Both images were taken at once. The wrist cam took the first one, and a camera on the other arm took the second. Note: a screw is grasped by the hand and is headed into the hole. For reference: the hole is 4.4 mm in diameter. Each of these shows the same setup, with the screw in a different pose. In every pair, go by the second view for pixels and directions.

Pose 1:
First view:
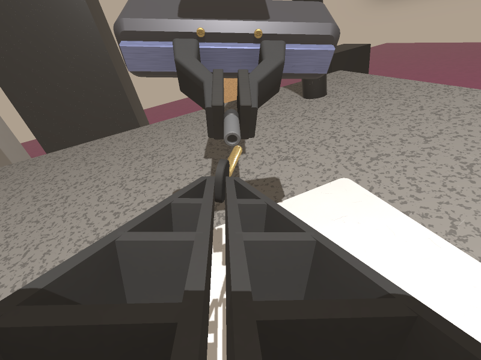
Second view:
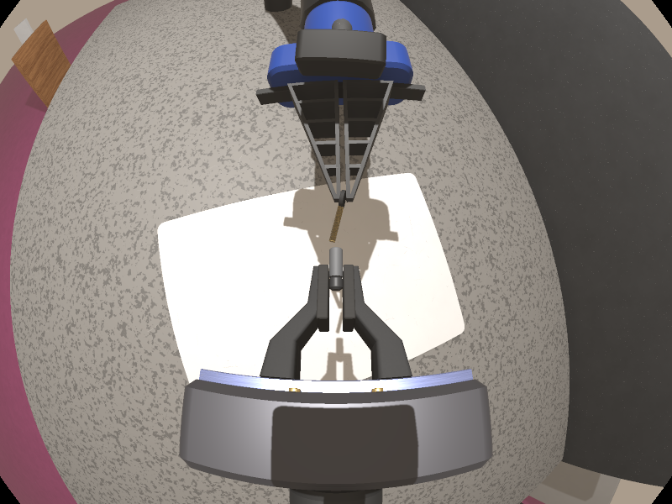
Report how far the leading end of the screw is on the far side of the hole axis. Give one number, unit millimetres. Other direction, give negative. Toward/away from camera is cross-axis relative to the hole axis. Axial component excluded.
1.6
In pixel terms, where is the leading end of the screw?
(332, 241)
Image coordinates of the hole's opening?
(335, 249)
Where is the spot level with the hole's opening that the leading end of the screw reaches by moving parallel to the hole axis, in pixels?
(331, 250)

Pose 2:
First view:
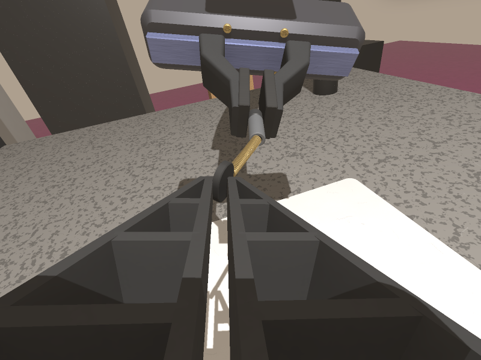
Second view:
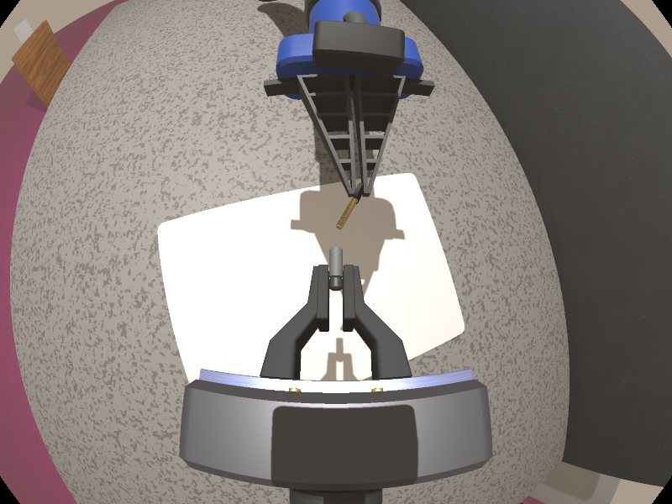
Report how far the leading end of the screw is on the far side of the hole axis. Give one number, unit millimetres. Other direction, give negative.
-7.0
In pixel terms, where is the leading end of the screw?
(338, 227)
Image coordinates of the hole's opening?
(335, 249)
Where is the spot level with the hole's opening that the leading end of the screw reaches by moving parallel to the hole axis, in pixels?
(338, 244)

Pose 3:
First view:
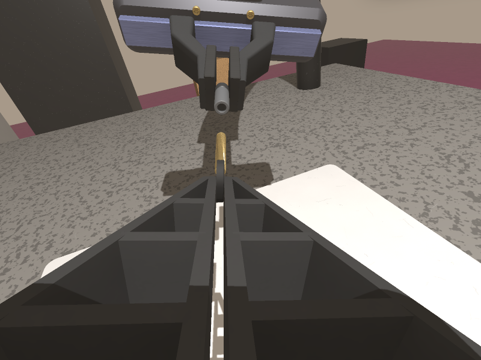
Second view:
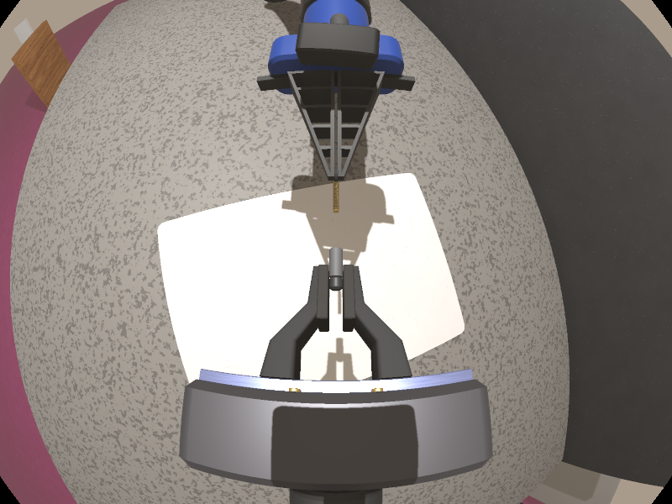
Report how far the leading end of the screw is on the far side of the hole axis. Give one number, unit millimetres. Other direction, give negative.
0.0
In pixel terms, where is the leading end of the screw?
(335, 211)
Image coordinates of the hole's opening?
(335, 249)
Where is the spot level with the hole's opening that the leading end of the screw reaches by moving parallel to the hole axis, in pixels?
(335, 249)
